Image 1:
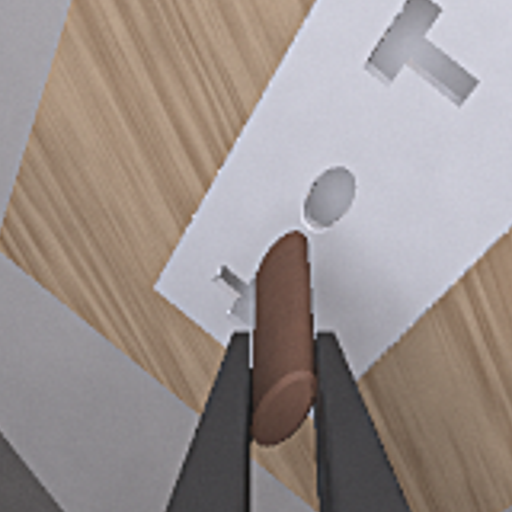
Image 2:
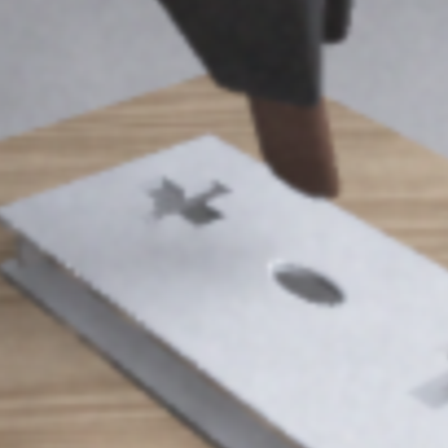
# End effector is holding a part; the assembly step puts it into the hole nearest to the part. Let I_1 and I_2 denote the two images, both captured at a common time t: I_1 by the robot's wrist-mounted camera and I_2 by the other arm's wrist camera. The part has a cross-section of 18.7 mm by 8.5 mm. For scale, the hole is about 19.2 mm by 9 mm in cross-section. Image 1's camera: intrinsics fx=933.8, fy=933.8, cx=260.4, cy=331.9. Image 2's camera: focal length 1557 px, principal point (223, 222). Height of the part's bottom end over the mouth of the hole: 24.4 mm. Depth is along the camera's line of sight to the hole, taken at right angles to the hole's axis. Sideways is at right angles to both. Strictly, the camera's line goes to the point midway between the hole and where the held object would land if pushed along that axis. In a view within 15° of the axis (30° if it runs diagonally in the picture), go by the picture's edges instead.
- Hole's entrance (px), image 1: (327, 200)
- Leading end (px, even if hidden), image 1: (281, 265)
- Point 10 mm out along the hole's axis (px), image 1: (306, 223)
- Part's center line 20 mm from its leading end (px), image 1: (282, 326)
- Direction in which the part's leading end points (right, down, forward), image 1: [0.01, -0.62, 0.78]
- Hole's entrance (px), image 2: (306, 282)
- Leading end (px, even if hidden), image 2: (301, 172)
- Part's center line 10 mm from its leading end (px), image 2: (294, 141)
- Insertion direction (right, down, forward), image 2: [0.01, 0.87, 0.49]
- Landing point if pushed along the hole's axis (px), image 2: (299, 285)
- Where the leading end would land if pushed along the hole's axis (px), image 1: (334, 205)

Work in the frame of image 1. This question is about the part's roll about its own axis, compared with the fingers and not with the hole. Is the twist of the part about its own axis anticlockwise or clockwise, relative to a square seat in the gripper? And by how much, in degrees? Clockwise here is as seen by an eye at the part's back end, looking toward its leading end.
Clockwise, 24 degrees

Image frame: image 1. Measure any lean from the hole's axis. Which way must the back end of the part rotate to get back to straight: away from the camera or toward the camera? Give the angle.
Away from the camera, 19°

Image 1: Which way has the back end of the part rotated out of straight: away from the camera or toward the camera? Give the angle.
Toward the camera, 19°

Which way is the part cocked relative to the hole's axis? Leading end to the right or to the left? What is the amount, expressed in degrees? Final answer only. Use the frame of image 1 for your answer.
Left, 23 degrees

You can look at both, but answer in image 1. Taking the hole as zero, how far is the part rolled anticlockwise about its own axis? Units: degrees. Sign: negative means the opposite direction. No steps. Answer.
5

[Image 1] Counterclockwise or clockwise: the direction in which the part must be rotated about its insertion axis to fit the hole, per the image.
clockwise
